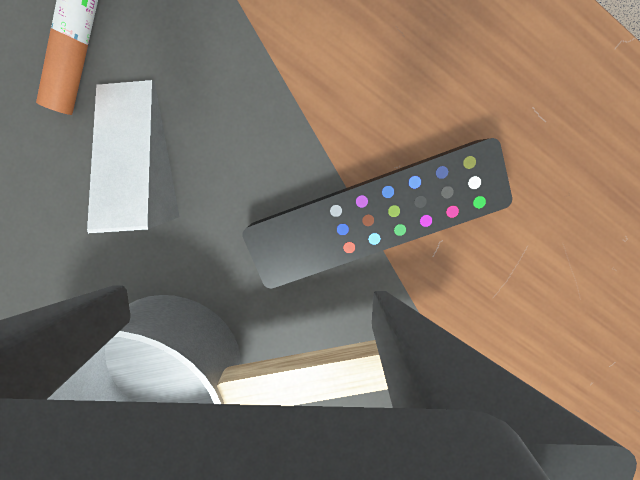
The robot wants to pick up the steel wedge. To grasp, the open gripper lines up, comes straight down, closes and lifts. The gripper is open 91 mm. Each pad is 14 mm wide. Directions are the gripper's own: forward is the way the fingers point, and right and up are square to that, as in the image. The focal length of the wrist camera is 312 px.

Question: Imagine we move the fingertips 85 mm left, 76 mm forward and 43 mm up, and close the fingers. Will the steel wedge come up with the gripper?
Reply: Yes

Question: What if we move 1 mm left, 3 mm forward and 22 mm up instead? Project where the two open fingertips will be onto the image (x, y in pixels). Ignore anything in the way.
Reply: (123, 243) and (371, 248)

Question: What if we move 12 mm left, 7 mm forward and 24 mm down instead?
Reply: (117, 347) and (336, 351)

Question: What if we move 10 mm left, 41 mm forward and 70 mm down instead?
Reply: (171, 385) and (335, 389)

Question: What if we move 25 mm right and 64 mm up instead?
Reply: (179, 123) and (462, 128)

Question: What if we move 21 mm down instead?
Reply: (136, 353) and (369, 358)

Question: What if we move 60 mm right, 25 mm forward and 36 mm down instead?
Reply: (295, 352) and (486, 356)

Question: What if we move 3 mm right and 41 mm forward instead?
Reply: (184, 268) and (366, 271)

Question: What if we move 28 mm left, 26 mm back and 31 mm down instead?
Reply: (4, 426) and (288, 433)
